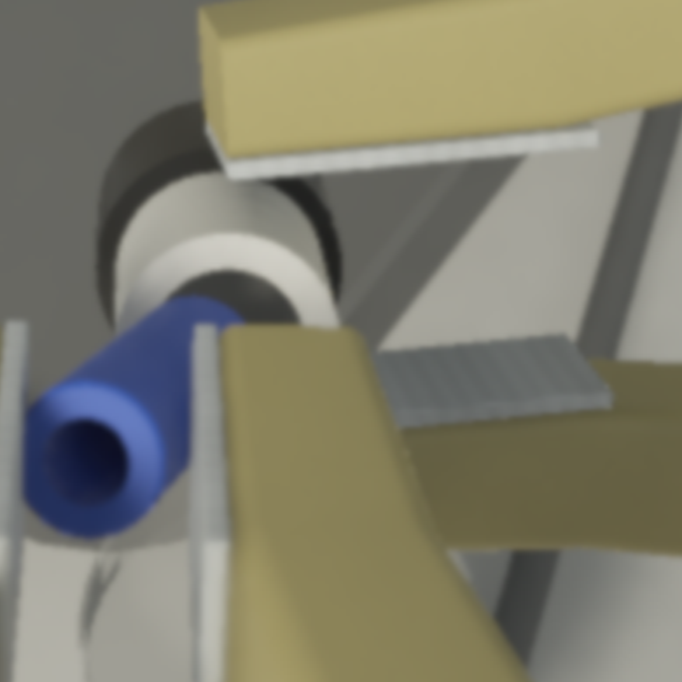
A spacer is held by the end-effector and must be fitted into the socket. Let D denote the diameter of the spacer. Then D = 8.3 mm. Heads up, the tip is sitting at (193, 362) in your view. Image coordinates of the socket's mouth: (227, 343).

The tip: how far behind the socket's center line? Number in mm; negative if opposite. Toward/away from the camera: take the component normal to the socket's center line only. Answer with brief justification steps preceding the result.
Tip at (193, 362), socket at (227, 343)
Gap along the axis ≈ 2.0 mm
Pushed straight in, it lands at (192, 352)
Its miss has a component of 5.6 px away from the viewer
Scale that way ≈ 15.31 px/mm
Offset = 5.6 / 15.31 = 0.4 mm
Answer: 0.4
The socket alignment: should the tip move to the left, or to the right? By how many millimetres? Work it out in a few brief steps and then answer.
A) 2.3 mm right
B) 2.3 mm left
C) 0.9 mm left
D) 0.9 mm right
Tip at (193, 362), socket at (227, 343)
Gap along the axis ≈ 2.0 mm
Pushed straight in, it lands at (192, 352)
Its miss has a component of 35.5 px to the left
Scale that way ≈ 15.72 px/mm
Offset = 35.5 / 15.72 = 2.3 mm
Answer: A
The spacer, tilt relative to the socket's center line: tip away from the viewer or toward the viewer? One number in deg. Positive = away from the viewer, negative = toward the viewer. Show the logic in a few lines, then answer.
Tip at (193, 362)
30 mm back along its center line: (92, 456)
If it were straight, that would be at (205, 529)
The difference has a component of 78.1 px toward the viewer
At about 18.34 px/mm, that's 78.1 / 18.34 = 4.3 mm
Its back end leans asin(4.3 / 30) = 8° that way, so its tip points away from the viewer
Answer: 8
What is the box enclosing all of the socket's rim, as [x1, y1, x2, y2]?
[150, 268, 305, 419]
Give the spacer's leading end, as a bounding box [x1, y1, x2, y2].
[129, 296, 258, 427]
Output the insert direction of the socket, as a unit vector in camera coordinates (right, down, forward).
[-0.02, -0.11, 0.99]
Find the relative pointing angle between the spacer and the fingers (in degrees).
19
